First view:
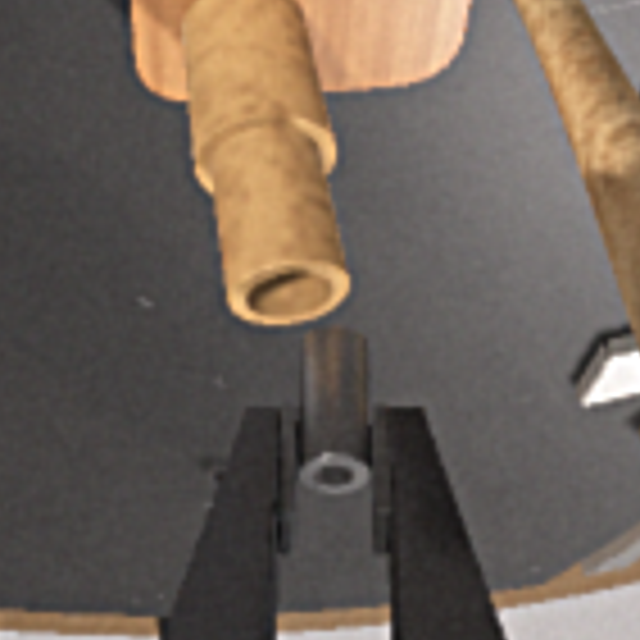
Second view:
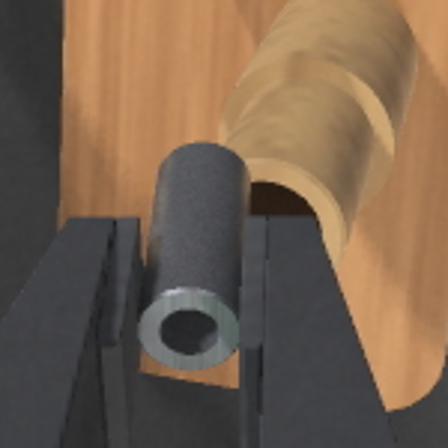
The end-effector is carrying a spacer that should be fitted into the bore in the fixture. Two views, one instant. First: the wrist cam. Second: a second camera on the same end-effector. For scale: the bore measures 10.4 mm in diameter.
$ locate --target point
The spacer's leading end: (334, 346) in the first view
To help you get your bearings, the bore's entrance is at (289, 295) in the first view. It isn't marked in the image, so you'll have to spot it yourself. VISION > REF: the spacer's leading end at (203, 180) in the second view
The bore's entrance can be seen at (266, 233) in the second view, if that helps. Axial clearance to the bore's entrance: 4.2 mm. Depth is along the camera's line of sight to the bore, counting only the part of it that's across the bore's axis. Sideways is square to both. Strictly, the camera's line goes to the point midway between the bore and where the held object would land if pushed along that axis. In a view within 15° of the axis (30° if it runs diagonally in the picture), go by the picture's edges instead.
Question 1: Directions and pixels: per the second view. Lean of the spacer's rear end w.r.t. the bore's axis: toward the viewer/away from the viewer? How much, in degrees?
6 deg away
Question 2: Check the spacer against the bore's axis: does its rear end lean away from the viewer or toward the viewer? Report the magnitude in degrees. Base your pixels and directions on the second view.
6 deg away
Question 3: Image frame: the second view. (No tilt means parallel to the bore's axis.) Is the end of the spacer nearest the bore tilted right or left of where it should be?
left
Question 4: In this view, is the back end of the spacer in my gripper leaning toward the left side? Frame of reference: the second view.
No
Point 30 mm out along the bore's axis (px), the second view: (182, 428)
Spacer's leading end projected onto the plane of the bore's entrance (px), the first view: (328, 317)
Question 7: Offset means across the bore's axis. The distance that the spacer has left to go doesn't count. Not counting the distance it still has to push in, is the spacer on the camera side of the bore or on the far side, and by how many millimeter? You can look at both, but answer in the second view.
On the camera side, 4.3 mm.
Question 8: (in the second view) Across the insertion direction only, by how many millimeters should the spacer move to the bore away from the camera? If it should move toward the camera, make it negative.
+4.3 mm
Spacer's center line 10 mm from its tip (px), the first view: (334, 412)
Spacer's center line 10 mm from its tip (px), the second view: (196, 255)
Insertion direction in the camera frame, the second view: [0.18, -0.27, 0.95]
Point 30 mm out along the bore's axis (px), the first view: (334, 531)
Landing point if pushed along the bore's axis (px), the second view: (215, 160)
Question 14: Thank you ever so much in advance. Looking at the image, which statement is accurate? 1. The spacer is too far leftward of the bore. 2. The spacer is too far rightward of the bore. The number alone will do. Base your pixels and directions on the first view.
2
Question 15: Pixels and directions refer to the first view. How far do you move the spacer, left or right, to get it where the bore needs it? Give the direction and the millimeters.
4.1 mm left
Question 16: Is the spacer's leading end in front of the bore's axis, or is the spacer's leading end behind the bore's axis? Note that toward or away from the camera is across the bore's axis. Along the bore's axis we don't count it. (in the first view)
Behind
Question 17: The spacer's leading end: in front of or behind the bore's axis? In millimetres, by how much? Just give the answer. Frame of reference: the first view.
7.2 mm behind
